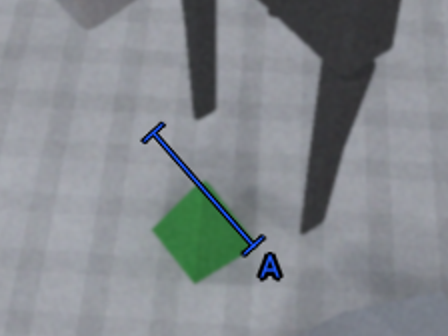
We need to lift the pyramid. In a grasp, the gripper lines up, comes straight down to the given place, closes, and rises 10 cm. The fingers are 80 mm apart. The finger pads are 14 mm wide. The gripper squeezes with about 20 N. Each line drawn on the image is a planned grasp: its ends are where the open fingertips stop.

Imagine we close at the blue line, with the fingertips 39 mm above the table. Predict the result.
It's held firmly, and lifts cleanly.
